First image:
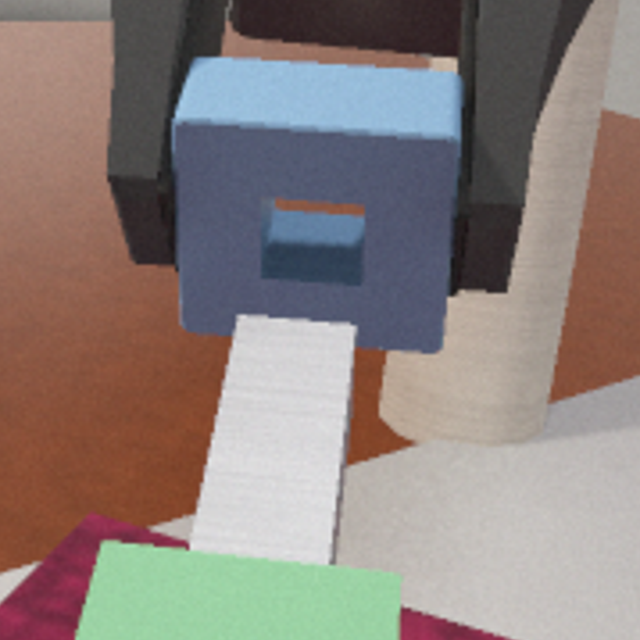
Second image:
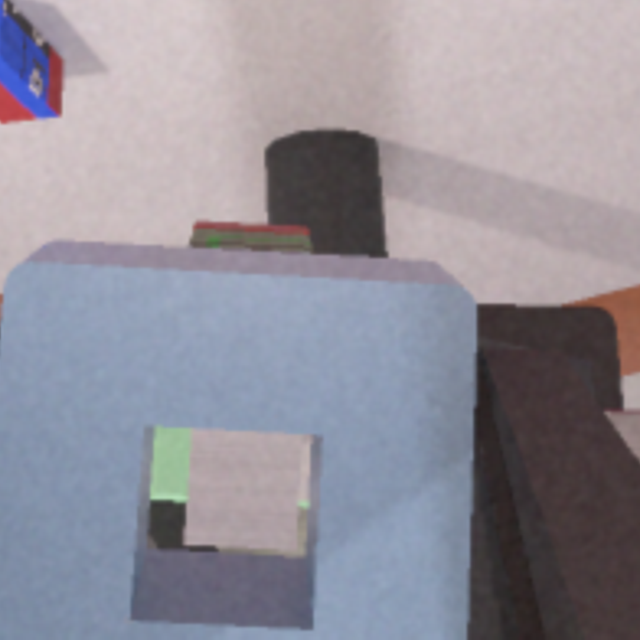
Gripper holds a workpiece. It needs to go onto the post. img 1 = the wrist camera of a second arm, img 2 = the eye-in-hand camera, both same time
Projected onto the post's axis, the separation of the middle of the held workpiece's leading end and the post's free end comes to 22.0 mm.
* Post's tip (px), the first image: [296, 363]
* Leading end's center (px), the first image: [311, 242]
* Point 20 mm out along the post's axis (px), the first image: [323, 188]
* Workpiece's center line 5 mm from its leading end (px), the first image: [317, 206]
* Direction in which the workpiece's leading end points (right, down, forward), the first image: [-0.15, 0.55, -0.82]
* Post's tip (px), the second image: [243, 487]
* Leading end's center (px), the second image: [231, 468]
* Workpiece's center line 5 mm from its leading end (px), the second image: [229, 496]
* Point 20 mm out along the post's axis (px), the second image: [241, 597]
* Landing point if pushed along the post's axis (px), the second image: [235, 379]
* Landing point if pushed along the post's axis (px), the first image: [281, 436]
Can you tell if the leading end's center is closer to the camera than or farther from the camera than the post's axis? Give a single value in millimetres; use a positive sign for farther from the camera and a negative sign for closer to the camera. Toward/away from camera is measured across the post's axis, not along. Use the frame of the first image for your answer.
7.3
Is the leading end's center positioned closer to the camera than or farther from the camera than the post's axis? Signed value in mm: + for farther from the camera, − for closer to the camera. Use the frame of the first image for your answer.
7.3
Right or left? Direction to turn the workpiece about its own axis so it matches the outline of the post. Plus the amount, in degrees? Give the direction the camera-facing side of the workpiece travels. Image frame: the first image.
0 deg
